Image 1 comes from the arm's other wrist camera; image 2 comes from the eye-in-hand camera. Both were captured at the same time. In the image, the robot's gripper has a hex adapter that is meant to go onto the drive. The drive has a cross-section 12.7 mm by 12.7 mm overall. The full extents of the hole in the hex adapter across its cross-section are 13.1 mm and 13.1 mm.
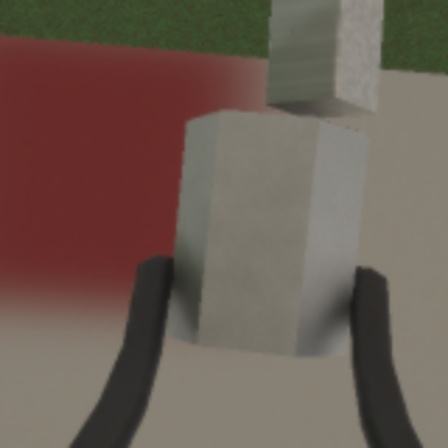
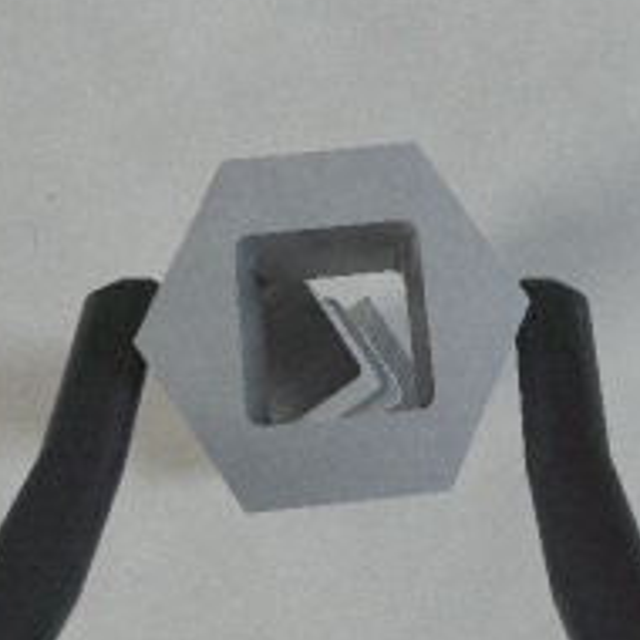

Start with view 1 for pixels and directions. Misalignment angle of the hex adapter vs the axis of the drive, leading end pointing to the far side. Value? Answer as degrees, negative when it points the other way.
-1

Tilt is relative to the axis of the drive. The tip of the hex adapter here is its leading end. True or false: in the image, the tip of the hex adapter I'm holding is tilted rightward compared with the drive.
True

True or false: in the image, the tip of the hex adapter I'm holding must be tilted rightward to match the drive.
False

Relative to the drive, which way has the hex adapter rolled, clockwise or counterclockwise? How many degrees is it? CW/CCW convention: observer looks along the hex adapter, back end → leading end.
clockwise, 29 deg

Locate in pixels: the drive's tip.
[321, 109]

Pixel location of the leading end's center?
[277, 127]

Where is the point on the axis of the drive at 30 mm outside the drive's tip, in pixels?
[309, 307]

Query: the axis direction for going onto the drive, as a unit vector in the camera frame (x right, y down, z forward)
[0.06, -1.00, -0.03]

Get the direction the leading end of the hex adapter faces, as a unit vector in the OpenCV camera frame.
[0.10, -0.99, -0.05]

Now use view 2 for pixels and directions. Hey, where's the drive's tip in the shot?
[269, 354]

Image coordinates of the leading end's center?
[338, 350]

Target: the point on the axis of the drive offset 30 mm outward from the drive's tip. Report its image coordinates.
[230, 339]

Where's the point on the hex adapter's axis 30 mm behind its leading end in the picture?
[334, 324]

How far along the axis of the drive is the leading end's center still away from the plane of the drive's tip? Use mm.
3.0 mm

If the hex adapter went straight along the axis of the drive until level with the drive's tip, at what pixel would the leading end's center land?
[340, 351]

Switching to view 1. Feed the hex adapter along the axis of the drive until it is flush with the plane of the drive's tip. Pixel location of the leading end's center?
[278, 107]

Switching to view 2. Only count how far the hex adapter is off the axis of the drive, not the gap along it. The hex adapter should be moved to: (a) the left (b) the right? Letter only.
a

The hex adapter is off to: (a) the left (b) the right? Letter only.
b

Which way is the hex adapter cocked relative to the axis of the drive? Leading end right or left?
left

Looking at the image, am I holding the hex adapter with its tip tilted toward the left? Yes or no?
Yes
